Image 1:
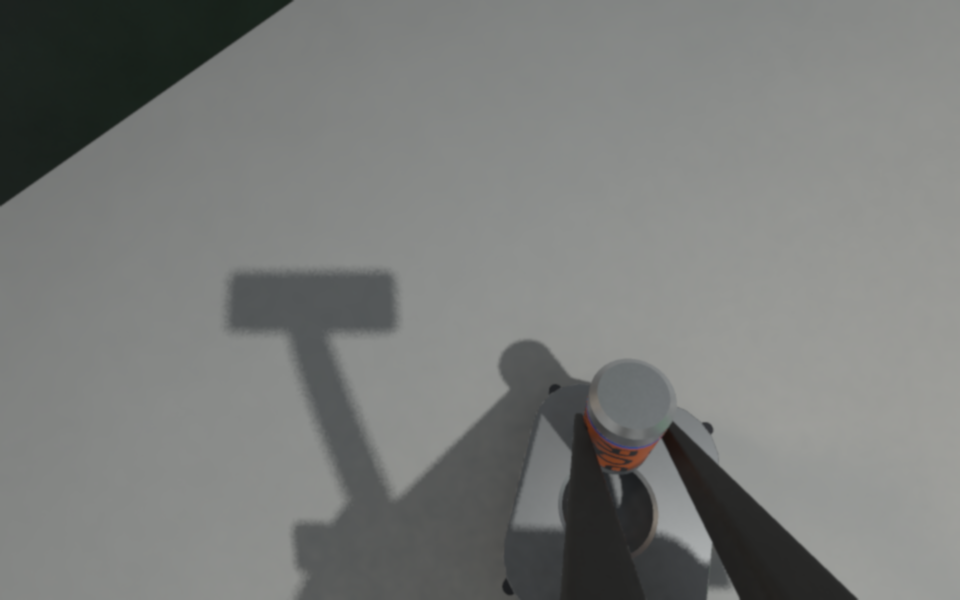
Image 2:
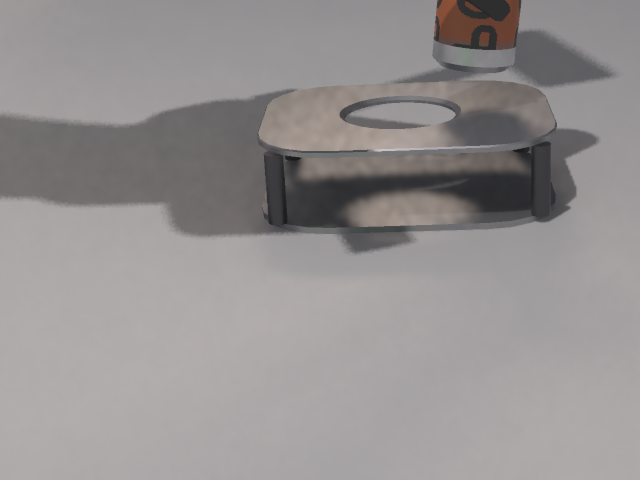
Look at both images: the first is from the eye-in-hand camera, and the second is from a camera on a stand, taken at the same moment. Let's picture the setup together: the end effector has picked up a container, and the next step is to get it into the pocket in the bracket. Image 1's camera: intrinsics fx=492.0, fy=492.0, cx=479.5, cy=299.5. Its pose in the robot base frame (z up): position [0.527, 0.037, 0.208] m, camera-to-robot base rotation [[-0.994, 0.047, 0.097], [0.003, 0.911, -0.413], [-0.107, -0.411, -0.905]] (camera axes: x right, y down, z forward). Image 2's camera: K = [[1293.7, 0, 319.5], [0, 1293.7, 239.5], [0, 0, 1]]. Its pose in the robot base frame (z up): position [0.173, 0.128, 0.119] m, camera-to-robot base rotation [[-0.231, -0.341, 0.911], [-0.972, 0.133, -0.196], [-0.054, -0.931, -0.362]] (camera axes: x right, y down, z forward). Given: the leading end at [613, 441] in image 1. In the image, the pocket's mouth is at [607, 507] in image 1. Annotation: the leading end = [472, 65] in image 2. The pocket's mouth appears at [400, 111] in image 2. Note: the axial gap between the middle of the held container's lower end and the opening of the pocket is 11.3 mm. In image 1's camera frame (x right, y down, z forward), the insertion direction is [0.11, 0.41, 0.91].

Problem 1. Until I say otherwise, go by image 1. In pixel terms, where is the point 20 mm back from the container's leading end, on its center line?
[621, 423]

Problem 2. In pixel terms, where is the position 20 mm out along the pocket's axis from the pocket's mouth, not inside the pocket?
[615, 505]

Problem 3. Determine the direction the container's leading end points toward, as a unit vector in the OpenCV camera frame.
[0.11, 0.52, 0.85]

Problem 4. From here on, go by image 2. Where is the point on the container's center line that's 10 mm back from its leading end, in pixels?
[476, 29]

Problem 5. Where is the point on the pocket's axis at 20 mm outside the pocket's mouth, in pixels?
[397, 39]

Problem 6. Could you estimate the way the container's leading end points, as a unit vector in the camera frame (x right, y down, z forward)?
[-0.07, 0.94, 0.33]

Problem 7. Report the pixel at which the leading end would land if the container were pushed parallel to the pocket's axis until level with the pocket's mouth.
[472, 105]

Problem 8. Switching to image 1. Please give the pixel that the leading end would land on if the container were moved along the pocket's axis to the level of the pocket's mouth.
[609, 446]

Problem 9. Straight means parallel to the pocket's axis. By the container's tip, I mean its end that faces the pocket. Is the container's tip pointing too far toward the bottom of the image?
Yes

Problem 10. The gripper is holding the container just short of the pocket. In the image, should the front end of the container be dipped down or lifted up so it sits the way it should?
up

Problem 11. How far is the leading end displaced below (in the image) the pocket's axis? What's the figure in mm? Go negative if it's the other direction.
-20.1
